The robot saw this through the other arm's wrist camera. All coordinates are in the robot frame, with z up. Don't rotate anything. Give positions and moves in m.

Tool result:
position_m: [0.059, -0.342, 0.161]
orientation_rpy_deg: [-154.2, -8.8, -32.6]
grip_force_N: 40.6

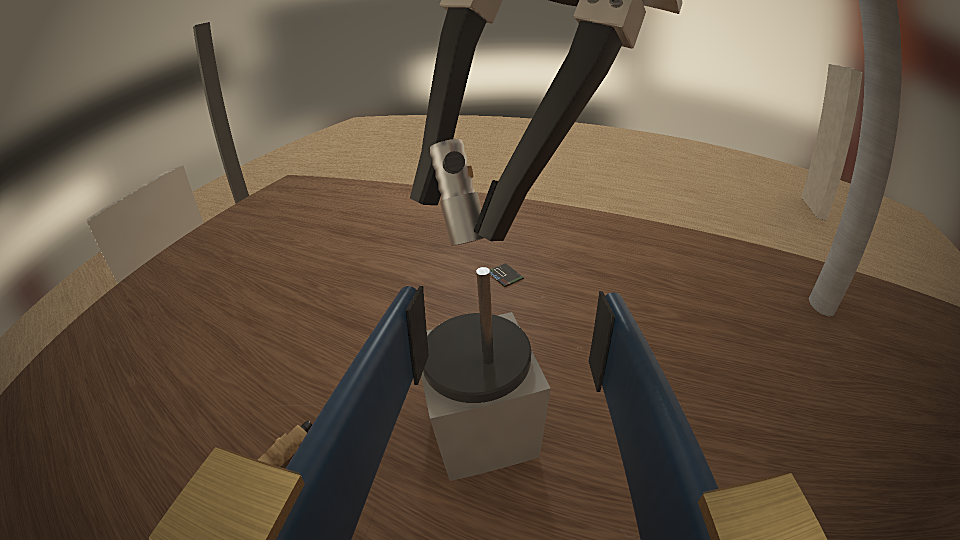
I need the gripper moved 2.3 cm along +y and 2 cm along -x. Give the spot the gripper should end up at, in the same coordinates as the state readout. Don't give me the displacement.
[0.039, -0.319, 0.161]
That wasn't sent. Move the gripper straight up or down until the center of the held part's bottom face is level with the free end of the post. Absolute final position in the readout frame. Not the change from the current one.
[0.059, -0.342, 0.146]
